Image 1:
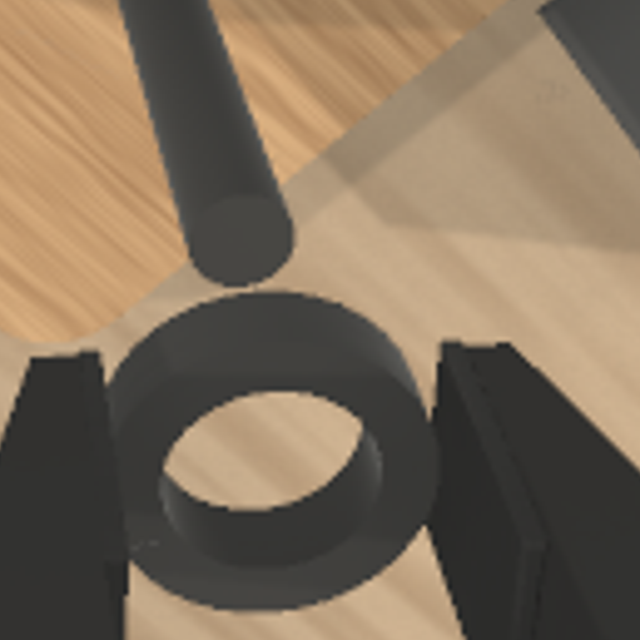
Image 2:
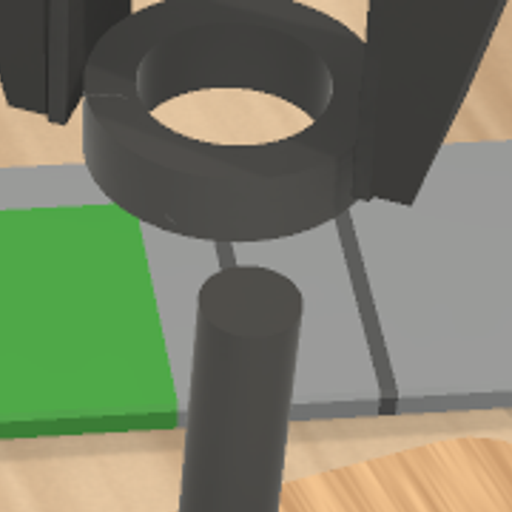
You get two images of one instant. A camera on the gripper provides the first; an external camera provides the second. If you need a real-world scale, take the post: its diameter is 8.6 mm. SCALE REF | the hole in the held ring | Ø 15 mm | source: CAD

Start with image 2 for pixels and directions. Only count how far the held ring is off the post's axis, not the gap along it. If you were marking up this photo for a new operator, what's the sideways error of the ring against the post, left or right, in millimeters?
Left, 2.8 mm

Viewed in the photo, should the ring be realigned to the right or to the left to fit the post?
Right

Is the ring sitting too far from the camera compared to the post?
No

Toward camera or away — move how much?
2.9 mm away from the camera.

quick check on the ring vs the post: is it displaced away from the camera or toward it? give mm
toward the camera, 2.9 mm

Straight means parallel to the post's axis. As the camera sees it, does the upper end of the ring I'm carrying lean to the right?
No

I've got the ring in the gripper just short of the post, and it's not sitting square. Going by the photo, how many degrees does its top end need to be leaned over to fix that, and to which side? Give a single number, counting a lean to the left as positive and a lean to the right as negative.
-2°
